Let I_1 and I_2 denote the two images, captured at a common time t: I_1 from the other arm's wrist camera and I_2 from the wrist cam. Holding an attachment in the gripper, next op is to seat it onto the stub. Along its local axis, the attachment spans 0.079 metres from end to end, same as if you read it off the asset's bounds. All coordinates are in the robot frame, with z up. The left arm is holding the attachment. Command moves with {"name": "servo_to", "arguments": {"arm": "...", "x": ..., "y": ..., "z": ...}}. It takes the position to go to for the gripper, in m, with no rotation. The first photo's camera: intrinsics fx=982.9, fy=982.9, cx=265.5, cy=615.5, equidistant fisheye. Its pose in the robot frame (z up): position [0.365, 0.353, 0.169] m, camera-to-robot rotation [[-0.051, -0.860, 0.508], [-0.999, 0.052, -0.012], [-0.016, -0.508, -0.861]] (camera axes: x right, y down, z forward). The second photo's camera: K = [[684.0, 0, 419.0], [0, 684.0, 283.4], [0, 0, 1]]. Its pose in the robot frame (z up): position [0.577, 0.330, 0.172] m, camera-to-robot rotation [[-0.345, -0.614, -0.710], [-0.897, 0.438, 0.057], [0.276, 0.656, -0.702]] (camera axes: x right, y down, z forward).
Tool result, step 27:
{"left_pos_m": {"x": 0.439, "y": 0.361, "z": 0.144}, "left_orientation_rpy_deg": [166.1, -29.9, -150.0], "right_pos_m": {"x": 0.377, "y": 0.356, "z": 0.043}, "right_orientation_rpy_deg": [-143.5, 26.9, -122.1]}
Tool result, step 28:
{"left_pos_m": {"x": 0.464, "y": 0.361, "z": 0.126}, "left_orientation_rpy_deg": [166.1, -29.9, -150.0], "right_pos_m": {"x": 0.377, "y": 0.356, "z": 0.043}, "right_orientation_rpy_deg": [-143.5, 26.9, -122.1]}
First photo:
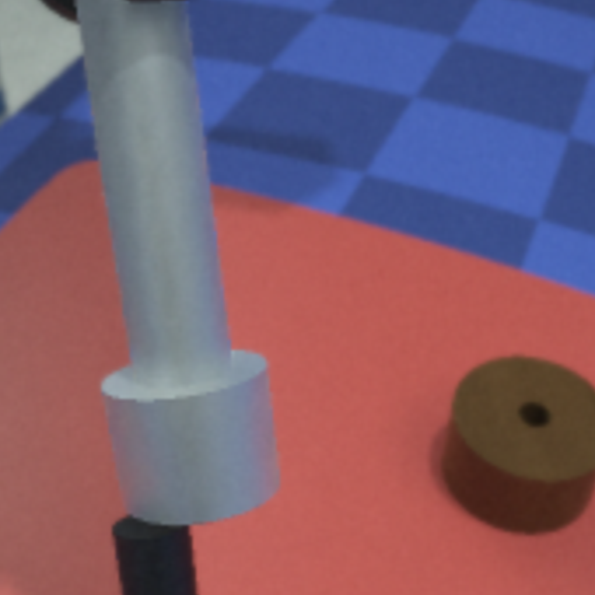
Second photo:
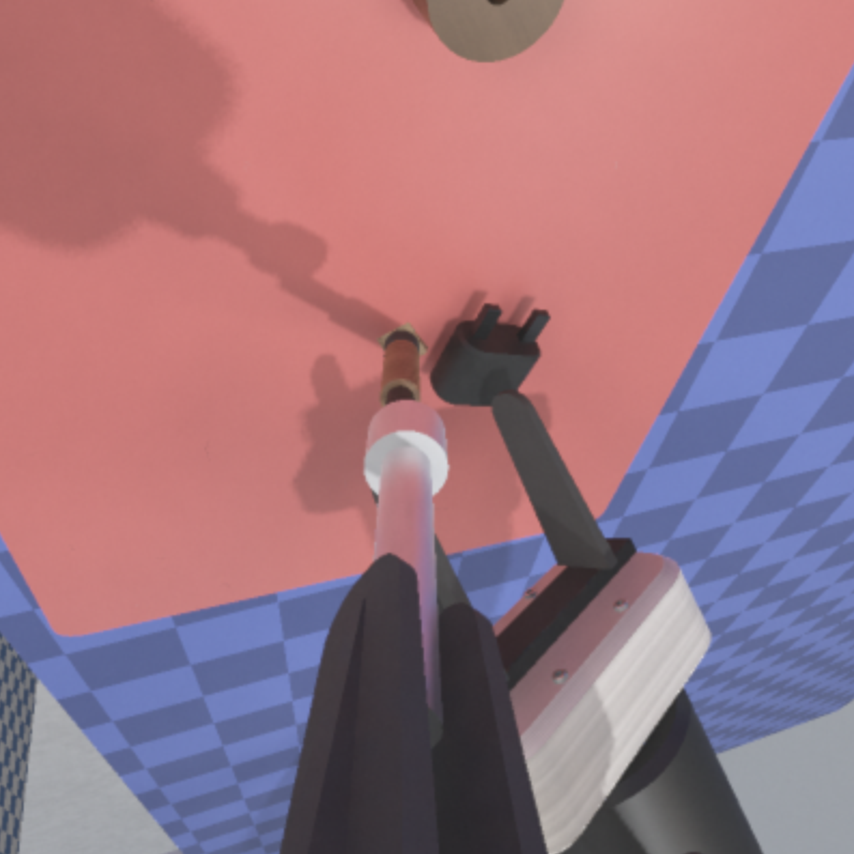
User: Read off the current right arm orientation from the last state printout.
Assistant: [-143.5, 26.9, -122.1]

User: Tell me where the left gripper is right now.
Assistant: {"x": 0.464, "y": 0.361, "z": 0.126}

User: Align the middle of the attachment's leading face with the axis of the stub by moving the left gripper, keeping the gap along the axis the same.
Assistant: {"name": "servo_to", "arguments": {"arm": "left", "x": 0.458, "y": 0.367, "z": 0.129}}

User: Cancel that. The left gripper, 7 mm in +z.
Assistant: {"name": "servo_to", "arguments": {"arm": "left", "x": 0.464, "y": 0.361, "z": 0.133}}
